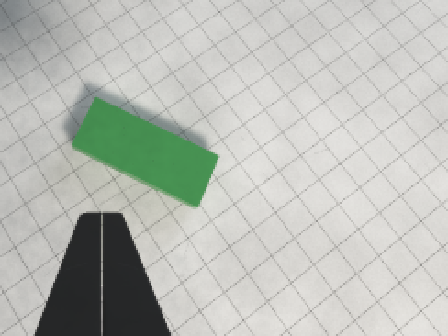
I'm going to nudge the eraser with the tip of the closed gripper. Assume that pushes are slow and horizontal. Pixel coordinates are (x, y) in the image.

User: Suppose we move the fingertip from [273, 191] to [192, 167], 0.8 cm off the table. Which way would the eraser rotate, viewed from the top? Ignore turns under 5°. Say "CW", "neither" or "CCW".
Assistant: neither
